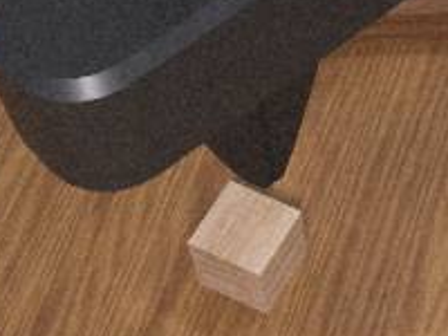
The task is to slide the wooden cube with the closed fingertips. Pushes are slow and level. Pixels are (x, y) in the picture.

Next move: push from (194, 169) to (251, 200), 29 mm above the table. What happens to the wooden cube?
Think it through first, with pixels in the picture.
In the picture, it goes mostly right.
The center of mass is at (249, 248). Projected to the push's height, it's at (246, 234).
The push's line passes above the center of mass.
Pushing right, above the center of mass, turns it clockwise.
Answer: It slides, and turns clockwise by about 25° (seen from above).
